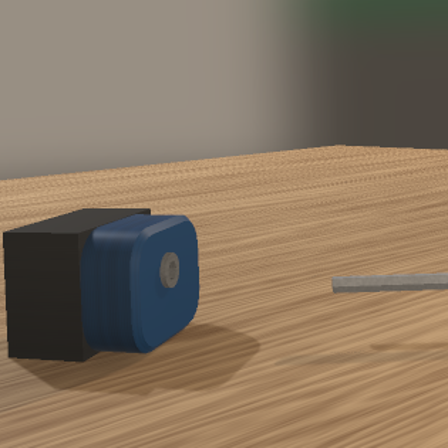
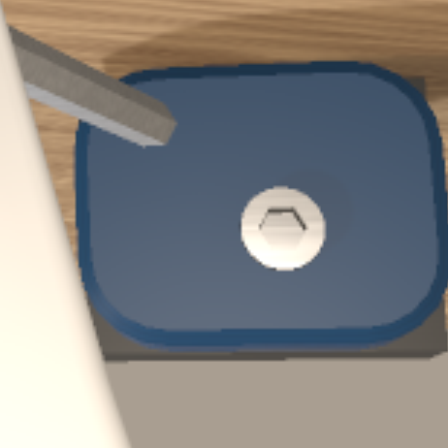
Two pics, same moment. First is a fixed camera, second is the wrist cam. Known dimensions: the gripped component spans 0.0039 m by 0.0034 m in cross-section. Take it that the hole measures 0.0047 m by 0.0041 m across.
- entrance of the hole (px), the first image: (172, 270)
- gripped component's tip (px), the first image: (332, 284)
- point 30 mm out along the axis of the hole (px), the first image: (297, 273)
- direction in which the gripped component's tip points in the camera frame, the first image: [-1.00, 0.03, 0.00]
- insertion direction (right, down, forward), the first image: [-0.96, 0.03, 0.28]
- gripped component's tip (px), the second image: (154, 125)
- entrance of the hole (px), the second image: (282, 228)
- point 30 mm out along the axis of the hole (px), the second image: (292, 189)
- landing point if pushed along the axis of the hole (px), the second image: (167, 181)
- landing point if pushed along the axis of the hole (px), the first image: (191, 280)
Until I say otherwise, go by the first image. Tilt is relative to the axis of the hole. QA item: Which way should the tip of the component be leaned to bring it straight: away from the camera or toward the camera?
The tip should be leaned 15.5° away from the camera.
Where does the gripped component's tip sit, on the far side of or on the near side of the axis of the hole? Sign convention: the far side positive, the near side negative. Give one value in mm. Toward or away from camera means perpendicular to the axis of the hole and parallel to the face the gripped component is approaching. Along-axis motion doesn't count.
12
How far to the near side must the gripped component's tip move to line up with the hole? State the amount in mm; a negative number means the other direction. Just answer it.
12
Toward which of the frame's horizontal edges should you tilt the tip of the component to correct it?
Toward the top edge
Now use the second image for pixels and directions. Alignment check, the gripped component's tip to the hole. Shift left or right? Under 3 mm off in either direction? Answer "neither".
right
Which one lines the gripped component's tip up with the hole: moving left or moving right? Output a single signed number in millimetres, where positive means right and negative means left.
11
